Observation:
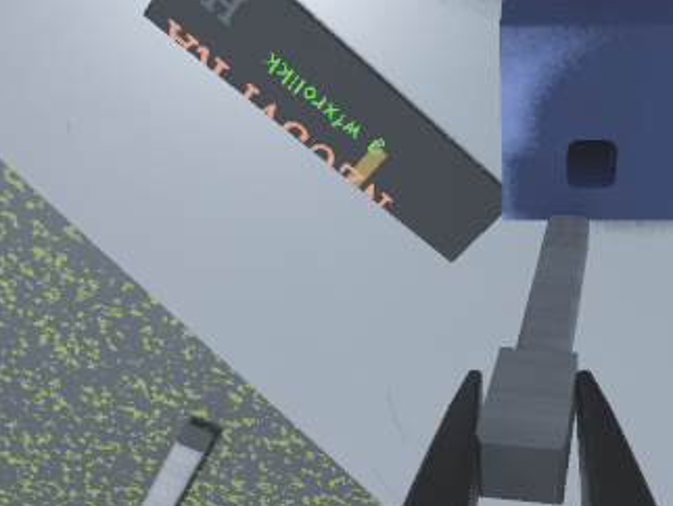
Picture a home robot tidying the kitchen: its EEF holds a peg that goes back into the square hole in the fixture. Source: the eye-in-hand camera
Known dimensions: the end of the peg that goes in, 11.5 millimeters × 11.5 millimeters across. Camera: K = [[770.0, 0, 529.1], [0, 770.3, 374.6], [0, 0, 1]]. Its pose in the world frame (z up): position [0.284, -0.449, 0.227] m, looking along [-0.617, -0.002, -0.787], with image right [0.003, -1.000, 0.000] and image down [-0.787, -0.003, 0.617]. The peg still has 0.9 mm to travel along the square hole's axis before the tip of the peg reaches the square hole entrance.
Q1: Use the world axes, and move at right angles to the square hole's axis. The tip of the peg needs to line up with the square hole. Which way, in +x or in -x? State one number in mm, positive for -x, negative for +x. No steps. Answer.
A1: -19.9

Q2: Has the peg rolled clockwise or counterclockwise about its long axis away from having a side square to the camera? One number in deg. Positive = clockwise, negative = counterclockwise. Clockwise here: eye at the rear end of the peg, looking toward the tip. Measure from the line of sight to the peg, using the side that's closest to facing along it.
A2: -9

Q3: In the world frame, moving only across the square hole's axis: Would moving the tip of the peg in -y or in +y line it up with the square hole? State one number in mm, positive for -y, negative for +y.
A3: 5.5

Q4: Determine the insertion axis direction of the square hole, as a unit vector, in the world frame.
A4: [0.00, 0.00, -1.00]

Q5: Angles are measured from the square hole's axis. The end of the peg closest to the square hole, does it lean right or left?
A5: It leans right.

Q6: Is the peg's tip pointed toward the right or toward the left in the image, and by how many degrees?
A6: Toward the right, 8°

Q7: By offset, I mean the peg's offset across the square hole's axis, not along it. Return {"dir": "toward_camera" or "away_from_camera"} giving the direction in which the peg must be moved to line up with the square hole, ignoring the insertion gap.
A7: {"dir": "toward_camera"}

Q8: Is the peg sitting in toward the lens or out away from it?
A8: out

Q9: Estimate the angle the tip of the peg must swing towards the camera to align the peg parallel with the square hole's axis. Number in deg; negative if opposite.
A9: 1

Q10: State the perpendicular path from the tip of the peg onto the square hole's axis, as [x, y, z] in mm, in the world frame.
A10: [19.9, -5.5, 0.0]
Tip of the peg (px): [568, 234]
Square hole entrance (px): [591, 164]
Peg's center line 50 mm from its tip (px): [547, 338]
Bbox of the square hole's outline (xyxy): [565, 140, 618, 188]
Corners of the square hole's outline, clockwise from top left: [567, 140], [618, 140], [614, 188], [565, 187]
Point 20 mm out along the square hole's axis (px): [596, 197]
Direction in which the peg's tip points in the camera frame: [0.13, -0.61, 0.78]
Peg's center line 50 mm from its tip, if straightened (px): [577, 339]
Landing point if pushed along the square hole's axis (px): [568, 233]
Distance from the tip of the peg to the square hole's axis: 20.6 mm
